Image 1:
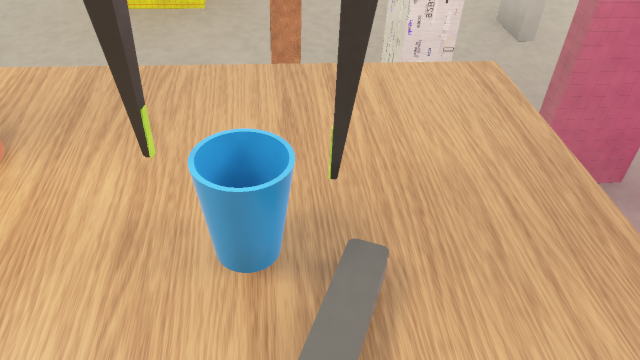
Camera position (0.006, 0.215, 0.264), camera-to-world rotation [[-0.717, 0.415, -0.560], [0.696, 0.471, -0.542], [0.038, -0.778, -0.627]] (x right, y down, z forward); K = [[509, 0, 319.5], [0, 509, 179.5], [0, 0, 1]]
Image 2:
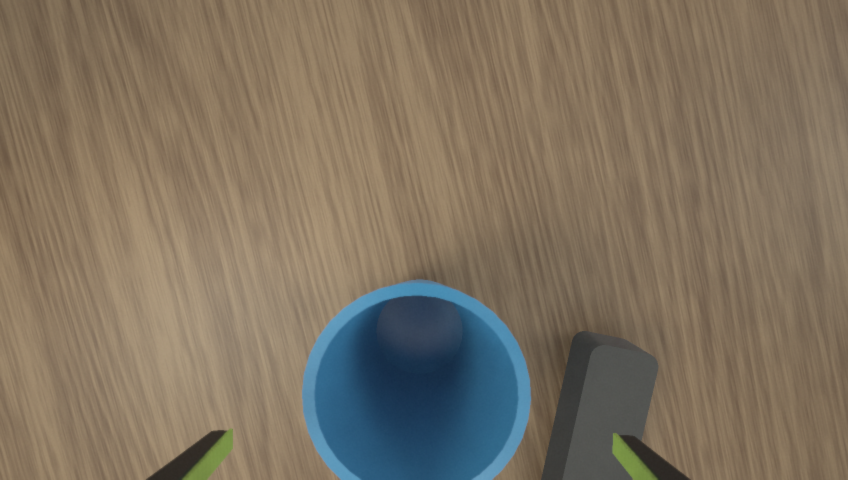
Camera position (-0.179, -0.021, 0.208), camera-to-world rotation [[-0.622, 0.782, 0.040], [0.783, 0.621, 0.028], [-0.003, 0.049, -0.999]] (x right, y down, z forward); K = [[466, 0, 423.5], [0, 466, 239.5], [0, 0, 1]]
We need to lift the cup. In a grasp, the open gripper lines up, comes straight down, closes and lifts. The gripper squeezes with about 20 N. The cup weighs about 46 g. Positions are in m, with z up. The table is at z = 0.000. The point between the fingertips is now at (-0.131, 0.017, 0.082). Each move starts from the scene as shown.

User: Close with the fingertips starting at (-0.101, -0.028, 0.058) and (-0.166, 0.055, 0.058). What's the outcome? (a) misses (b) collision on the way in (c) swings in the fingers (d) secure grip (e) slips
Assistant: d

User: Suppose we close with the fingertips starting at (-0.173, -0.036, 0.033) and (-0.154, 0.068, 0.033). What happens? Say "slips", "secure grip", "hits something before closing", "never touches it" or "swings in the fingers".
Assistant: slips

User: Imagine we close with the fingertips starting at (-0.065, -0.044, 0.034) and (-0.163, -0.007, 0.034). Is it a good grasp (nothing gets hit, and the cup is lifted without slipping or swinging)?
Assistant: No.

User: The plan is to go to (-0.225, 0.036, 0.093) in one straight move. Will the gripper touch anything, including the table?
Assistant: No.

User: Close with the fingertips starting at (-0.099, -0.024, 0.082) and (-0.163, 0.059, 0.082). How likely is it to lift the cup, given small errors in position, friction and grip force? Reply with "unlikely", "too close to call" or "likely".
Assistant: unlikely

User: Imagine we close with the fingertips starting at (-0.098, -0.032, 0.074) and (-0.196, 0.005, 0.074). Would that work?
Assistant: No

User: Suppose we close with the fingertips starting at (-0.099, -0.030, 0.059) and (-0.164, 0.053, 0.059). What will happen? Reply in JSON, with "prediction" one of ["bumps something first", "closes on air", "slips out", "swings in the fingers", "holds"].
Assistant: {"prediction": "holds"}

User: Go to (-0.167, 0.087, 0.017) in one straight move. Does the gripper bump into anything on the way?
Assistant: Yes

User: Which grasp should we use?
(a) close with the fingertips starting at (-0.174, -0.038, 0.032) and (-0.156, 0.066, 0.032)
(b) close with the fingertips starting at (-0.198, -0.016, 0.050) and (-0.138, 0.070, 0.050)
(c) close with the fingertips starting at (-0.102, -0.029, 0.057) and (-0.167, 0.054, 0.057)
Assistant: (c)

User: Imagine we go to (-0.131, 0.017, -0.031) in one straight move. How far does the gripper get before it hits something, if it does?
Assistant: About 0.082 m
